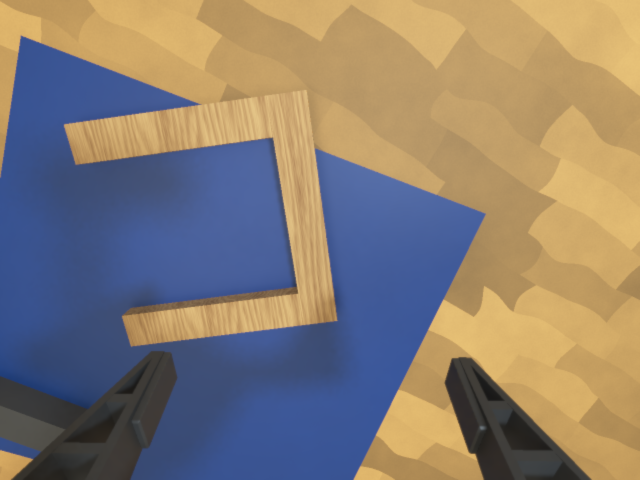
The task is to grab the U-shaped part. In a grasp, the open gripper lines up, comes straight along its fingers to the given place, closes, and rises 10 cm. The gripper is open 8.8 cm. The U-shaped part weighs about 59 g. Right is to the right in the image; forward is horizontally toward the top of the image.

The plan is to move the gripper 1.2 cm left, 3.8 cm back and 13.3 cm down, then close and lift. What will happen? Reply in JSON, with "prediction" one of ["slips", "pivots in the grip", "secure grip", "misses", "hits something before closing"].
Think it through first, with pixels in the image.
Open fingertips: (235, 300) and (361, 303)
Their height above the table: -0.8 cm
Way in: a finger hits the U-shaped part at (226, 328).
Answer: {"prediction": "hits something before closing"}

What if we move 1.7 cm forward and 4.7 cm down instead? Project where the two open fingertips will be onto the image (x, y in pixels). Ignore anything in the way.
(211, 265) and (413, 270)

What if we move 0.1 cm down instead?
(176, 362) and (446, 368)
